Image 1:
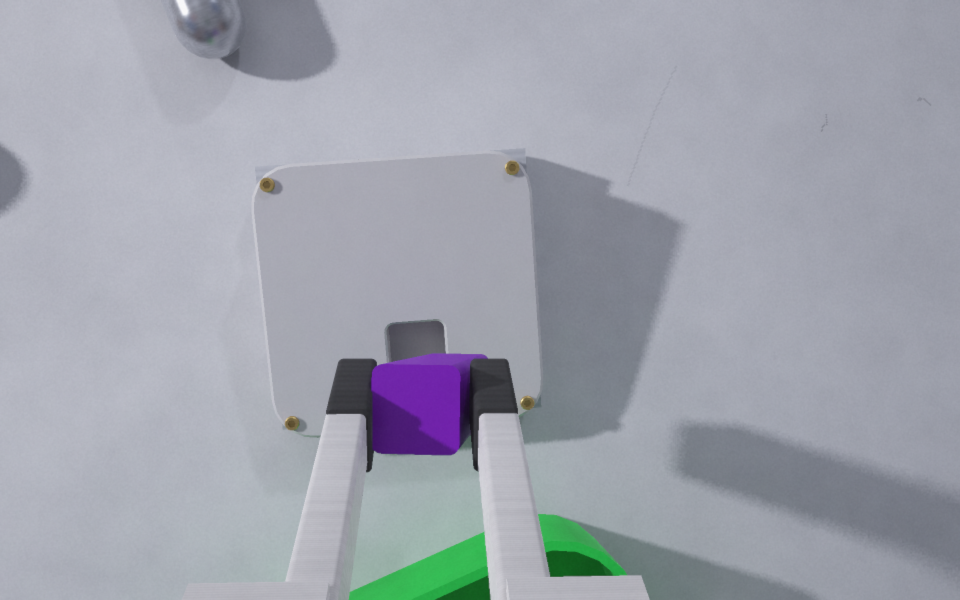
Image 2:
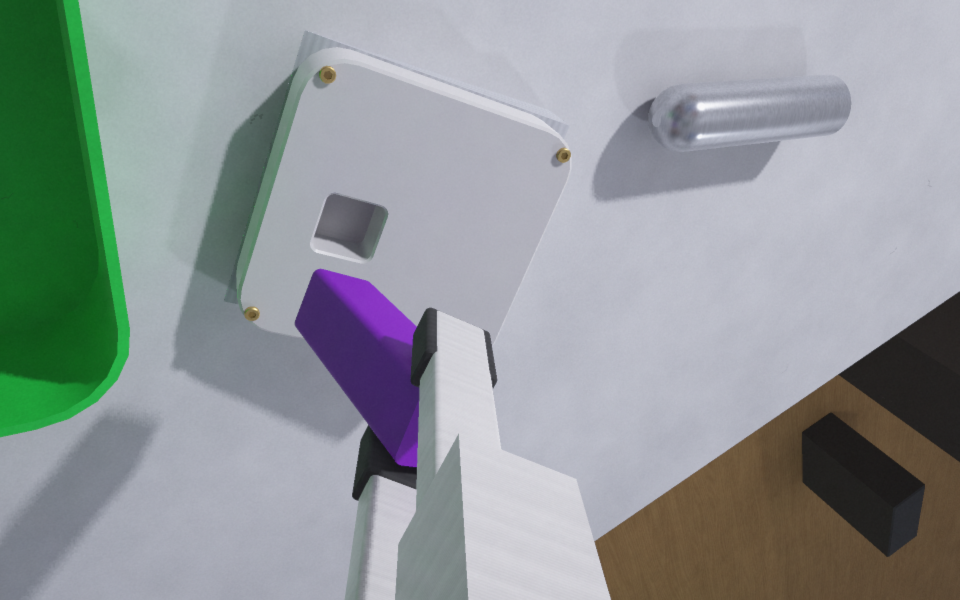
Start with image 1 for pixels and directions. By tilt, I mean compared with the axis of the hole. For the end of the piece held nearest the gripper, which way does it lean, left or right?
left

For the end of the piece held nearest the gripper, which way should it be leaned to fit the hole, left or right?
right

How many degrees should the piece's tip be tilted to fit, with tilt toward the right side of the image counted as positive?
-9.2°

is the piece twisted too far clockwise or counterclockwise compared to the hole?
clockwise

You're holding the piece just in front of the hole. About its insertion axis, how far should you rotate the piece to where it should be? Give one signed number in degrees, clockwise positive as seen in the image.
-4.7°

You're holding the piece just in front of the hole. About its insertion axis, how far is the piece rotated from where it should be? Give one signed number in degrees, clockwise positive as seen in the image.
+4.7°

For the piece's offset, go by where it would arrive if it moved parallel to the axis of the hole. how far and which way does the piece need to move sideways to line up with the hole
10.8 mm left

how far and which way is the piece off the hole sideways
10.8 mm right

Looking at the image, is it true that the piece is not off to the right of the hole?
No

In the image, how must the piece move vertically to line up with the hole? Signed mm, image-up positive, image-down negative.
+3.9 mm

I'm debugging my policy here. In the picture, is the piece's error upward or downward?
Downward

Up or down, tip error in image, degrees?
Down 9.2°

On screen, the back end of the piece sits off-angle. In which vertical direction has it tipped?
Up
